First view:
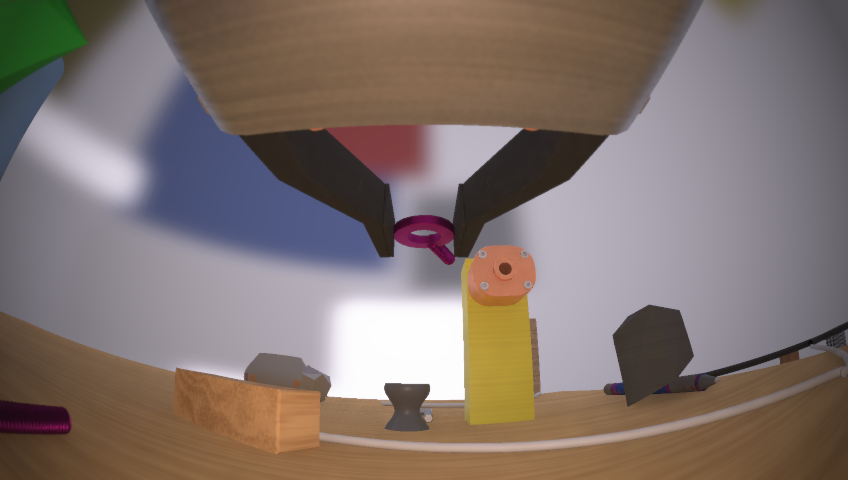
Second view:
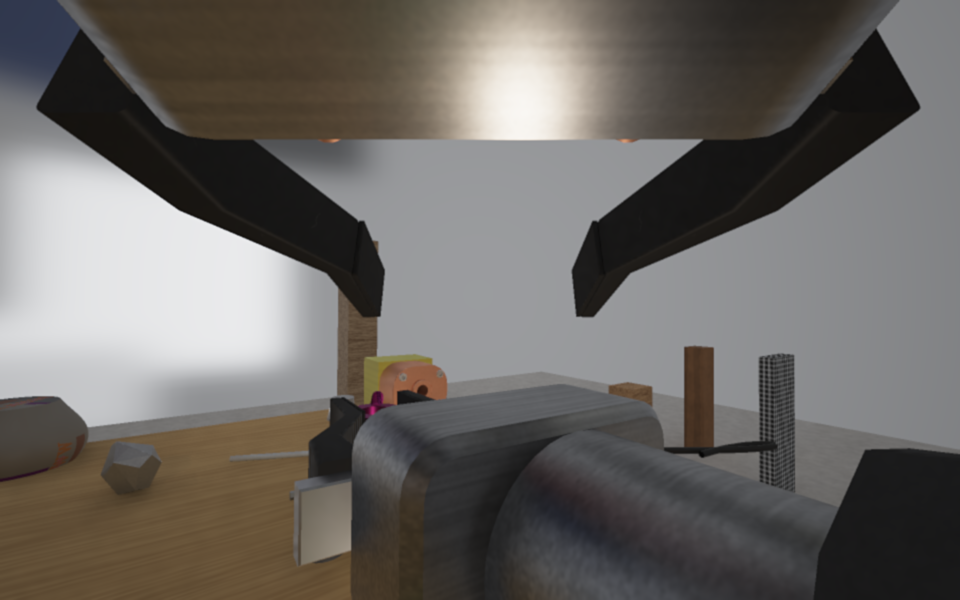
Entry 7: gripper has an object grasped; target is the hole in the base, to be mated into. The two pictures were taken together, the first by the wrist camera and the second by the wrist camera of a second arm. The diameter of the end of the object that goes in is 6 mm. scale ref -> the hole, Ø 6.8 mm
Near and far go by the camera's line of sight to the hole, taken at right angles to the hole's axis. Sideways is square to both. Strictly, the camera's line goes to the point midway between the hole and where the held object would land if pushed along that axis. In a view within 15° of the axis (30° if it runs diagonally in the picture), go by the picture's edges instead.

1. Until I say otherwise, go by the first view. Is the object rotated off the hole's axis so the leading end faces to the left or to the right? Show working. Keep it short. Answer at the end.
Leading end at [449, 259]
30 mm back along its center line: [426, 235]
If it were straight, that would be at [454, 232]
The difference has a component of 24.3 px to the left
At about 2.49 px/mm, that's 24.3 / 2.49 = 9.8 mm
Its rear end leans asin(9.8 / 30) = 19° that way, so its leading end points to the right
Answer: Right
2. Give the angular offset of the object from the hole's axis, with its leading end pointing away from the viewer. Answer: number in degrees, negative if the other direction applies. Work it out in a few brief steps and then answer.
Leading end at [449, 259]
30 mm back along its center line: [426, 235]
If it were straight, that would be at [454, 232]
The difference has a component of 12.2 px toward the viewer
At about 2.29 px/mm, that's 12.2 / 2.29 = 5.3 mm
Its rear end leans asin(5.3 / 30) = 10° that way, so its leading end points away from the viewer
Answer: 10
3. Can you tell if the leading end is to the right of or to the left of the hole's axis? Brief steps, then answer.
Leading end at [449, 259], hole at [505, 268]
Gap along the axis ≈ 8.9 mm
Pushed straight in, it lands at [448, 265]
Its miss has a component of 53.8 px to the left
Scale that way ≈ 1.97 px/mm
Offset = 53.8 / 1.97 = 27.3 mm
Answer: Left
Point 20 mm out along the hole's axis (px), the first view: [515, 253]
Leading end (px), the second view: [377, 396]
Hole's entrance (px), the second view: [422, 390]
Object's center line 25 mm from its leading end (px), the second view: [375, 409]
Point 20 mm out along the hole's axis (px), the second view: [439, 397]
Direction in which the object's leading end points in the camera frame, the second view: [-0.19, -0.01, 0.98]
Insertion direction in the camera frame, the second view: [-0.54, 0.01, 0.84]
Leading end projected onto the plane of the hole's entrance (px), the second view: [371, 393]
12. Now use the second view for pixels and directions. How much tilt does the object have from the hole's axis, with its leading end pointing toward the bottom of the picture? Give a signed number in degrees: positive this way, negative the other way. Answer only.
-11
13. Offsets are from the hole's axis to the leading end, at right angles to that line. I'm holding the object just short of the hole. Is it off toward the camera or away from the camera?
It's off toward the camera.
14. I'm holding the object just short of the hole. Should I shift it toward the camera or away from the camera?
I should shift it away from the camera.
